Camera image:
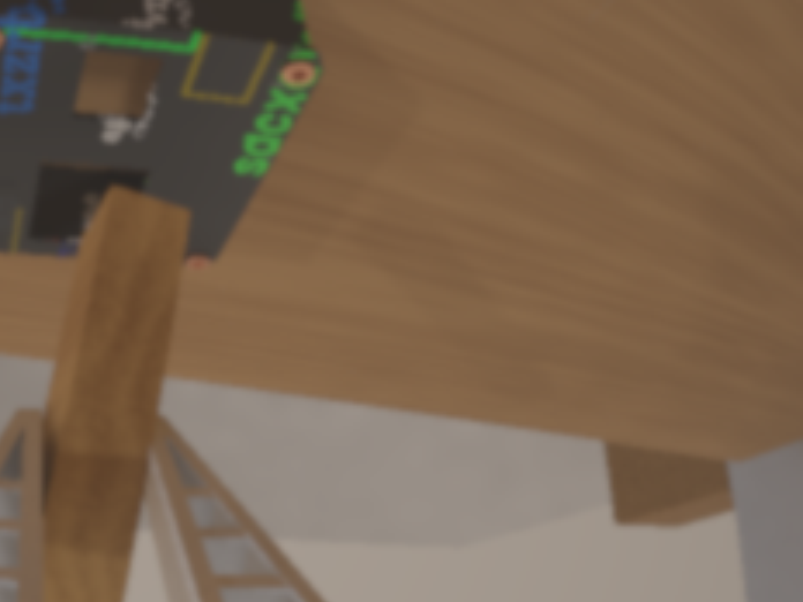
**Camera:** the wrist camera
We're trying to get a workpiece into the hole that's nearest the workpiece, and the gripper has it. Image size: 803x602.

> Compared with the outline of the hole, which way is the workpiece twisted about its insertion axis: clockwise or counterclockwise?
It's twisted clockwise.
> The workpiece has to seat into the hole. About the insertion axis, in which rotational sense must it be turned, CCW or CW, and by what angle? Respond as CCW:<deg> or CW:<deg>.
CCW:7
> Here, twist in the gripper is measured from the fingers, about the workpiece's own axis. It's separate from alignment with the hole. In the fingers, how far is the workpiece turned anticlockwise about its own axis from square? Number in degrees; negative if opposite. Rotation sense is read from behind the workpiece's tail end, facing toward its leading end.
-11
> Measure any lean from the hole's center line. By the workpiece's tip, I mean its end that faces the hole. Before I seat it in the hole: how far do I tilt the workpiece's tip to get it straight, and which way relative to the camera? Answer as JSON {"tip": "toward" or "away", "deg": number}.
{"tip": "toward", "deg": 2}
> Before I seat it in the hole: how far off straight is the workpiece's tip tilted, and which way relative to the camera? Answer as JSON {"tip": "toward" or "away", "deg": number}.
{"tip": "away", "deg": 2}
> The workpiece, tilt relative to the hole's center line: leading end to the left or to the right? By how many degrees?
10 degrees right
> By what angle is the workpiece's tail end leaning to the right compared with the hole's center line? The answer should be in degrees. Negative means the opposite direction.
-10
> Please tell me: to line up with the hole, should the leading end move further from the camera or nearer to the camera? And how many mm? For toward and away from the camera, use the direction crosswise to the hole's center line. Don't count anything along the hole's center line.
2.4 mm nearer
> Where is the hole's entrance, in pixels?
[116, 88]
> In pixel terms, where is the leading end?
[133, 225]
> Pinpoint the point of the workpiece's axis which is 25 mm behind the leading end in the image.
[110, 349]
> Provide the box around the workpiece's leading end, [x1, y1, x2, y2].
[81, 185, 190, 261]
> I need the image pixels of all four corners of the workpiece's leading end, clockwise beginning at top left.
[112, 185], [190, 210], [151, 261], [81, 240]
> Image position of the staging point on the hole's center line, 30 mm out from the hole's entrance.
[120, 216]
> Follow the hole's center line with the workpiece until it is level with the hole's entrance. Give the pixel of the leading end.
[128, 95]
